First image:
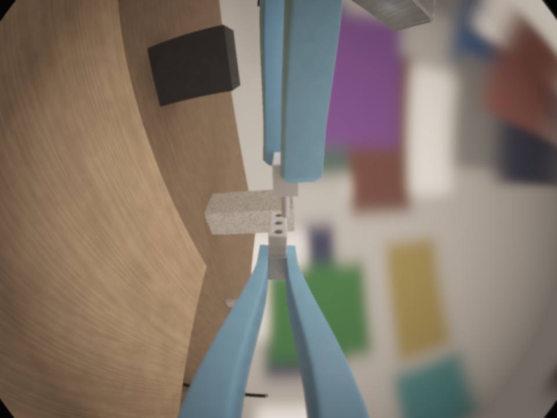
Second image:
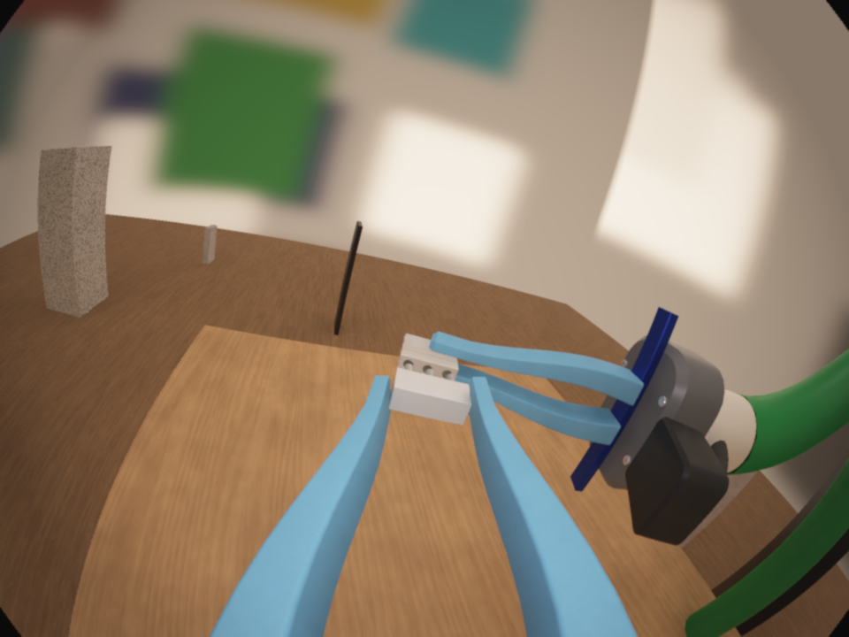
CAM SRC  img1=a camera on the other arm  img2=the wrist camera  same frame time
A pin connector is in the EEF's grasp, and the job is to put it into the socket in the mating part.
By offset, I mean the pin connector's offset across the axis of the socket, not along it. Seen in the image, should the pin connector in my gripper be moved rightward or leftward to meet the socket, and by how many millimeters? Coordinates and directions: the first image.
Leftward, 2.9 mm

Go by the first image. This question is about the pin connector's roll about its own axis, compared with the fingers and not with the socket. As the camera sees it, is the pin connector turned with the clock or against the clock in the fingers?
with

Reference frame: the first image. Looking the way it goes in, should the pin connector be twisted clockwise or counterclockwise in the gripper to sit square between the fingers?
It should be twisted counterclockwise in the gripper.

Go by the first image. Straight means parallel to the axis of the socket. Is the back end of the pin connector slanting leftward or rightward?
It slants leftward.

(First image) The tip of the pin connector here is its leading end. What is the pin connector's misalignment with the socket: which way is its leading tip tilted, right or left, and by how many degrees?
Right, 2 degrees

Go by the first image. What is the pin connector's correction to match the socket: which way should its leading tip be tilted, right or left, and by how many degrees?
Left, 2 degrees
